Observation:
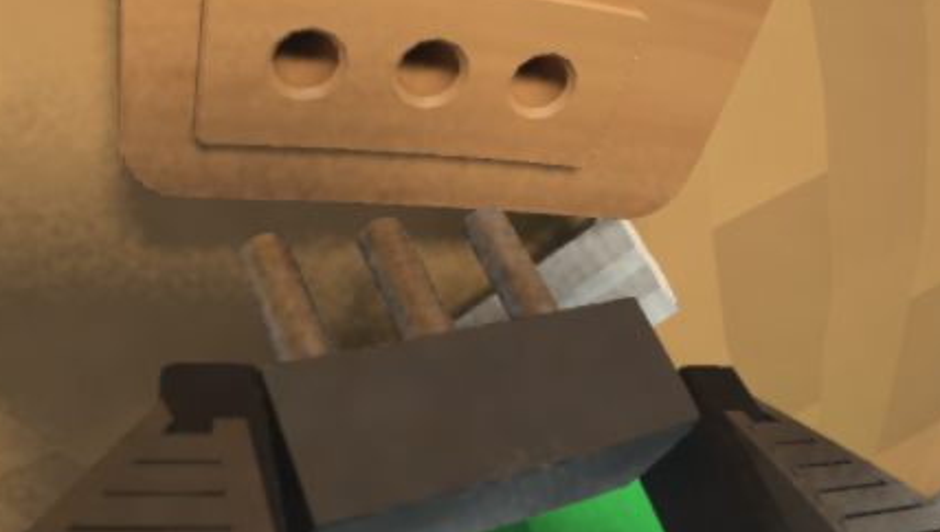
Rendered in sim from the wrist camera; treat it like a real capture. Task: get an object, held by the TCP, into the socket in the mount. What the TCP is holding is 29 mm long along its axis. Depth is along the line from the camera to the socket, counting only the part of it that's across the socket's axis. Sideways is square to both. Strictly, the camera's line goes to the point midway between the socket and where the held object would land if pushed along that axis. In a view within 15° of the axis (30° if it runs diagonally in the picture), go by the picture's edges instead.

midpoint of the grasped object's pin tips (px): x=379, y=233
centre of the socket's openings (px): x=431, y=74
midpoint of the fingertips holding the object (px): x=470, y=416
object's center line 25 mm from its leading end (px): x=489, y=466
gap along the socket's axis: 7.6 mm
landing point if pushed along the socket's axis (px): x=362, y=183
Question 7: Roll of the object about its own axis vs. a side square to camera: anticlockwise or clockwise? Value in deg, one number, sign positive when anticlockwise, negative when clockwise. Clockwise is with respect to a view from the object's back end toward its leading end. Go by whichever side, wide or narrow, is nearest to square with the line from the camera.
-32.6
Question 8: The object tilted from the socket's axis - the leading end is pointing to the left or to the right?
left
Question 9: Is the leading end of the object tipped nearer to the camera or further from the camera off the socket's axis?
nearer
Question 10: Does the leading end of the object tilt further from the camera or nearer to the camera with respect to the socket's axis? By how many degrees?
nearer, 12.0°
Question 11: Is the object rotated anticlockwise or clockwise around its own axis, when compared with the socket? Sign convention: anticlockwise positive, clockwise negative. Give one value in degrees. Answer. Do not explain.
0.0
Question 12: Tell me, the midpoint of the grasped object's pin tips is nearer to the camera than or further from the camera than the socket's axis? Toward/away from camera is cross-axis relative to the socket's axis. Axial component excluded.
further
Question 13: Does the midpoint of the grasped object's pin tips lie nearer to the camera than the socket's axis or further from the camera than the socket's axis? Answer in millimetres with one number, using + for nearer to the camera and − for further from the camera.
-9.4
